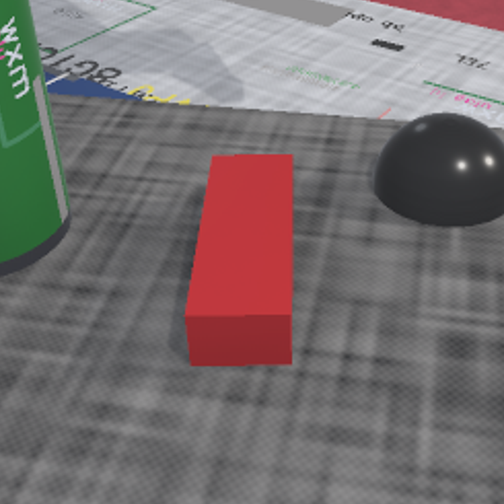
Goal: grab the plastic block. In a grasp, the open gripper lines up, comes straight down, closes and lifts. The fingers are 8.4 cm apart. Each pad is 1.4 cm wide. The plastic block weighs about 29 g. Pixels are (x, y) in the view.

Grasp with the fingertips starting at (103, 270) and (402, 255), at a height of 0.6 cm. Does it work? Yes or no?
Yes
